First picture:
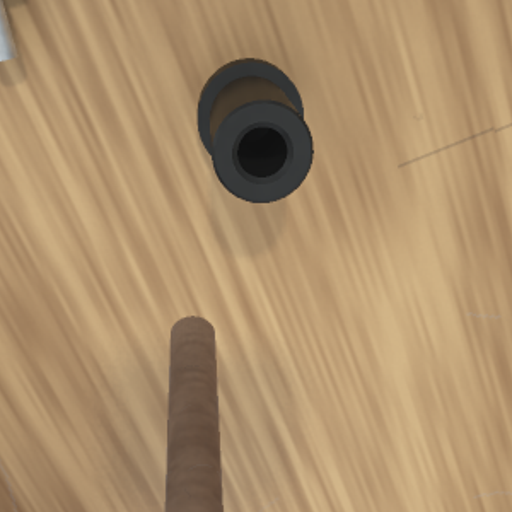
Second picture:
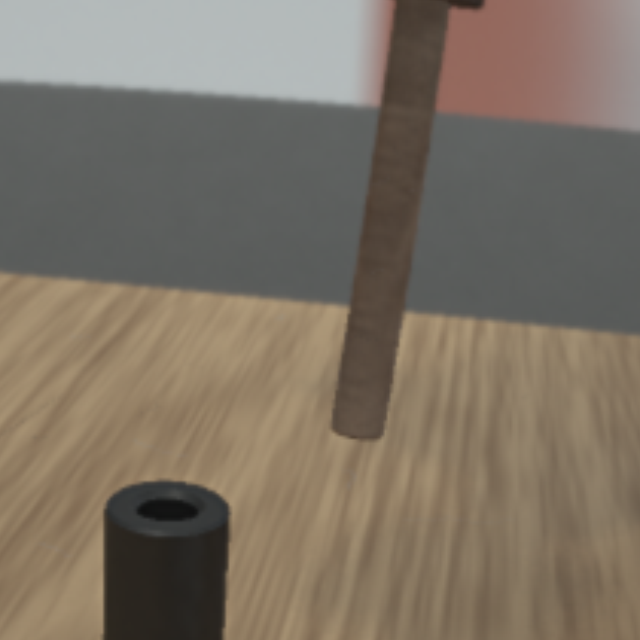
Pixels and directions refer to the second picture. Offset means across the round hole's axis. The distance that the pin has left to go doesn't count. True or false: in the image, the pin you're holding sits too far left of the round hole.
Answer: False

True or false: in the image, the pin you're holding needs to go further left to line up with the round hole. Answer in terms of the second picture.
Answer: True

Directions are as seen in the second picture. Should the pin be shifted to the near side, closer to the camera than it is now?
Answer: Yes

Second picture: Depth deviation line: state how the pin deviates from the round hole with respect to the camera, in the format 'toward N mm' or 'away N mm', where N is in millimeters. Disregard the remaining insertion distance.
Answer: away 16 mm

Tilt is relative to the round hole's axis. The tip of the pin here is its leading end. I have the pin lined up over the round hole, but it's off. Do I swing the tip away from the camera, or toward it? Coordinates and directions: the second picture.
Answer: Away from the camera.

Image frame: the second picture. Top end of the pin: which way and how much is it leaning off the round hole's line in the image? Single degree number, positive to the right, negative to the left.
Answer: 5°

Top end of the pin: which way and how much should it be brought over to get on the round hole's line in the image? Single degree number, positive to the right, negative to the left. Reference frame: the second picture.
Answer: -5°

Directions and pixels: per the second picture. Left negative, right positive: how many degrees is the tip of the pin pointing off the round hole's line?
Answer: -5°
